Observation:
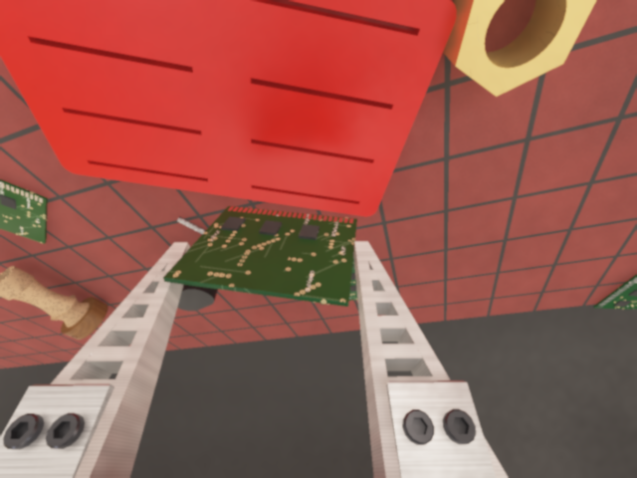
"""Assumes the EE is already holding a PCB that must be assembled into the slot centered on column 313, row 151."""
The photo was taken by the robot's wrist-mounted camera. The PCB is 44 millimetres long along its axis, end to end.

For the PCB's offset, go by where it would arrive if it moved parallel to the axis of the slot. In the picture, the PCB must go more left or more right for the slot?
More right

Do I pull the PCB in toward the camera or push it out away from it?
Pull it in toward the camera, 14.1 mm.

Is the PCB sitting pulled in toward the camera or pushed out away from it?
Pushed out away from the camera, 14.1 mm.

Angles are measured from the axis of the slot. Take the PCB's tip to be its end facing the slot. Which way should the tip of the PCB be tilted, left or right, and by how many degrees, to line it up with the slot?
Left, 9 degrees

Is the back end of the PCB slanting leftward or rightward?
It slants leftward.

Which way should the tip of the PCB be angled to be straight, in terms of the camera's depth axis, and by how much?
Toward the camera, 12°

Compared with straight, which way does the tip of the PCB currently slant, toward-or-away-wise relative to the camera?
Away from the camera

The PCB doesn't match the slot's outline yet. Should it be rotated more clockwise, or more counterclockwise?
It should be rotated more clockwise.
